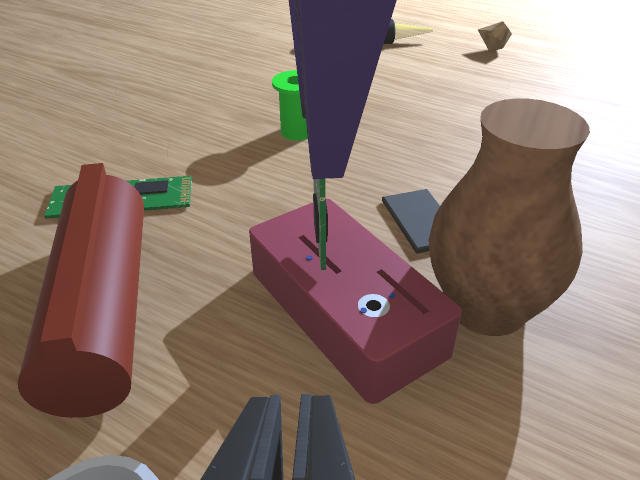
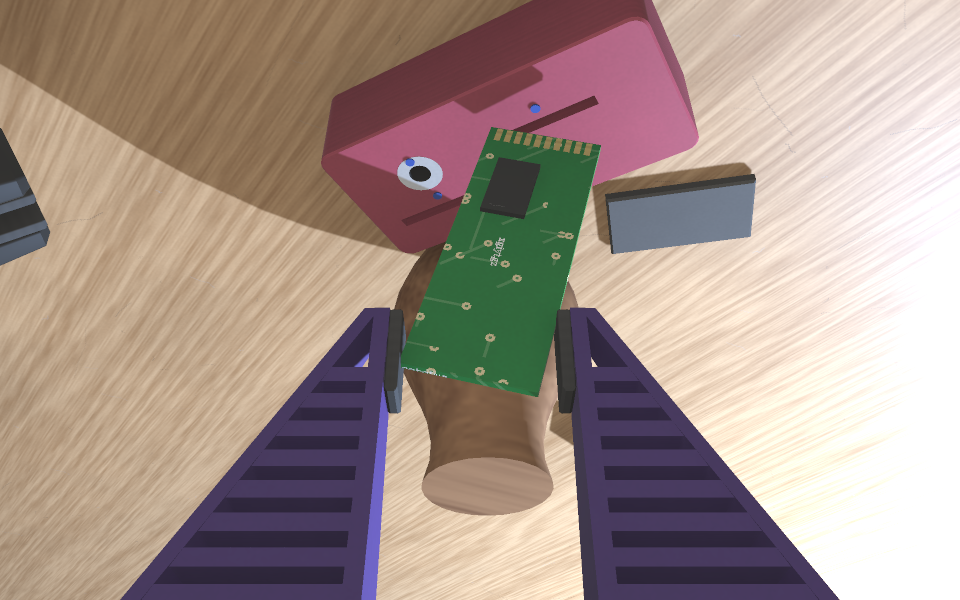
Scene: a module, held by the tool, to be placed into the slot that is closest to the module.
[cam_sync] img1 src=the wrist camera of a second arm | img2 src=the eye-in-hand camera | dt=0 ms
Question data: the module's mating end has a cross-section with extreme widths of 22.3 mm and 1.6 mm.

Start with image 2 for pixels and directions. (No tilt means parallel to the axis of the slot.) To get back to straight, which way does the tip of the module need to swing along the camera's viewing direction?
Toward the camera

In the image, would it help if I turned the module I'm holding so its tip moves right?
No

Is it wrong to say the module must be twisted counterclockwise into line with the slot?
No

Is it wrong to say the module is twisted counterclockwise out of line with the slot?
Yes

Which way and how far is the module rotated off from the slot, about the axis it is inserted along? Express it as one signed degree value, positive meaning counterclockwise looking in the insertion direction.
-29°
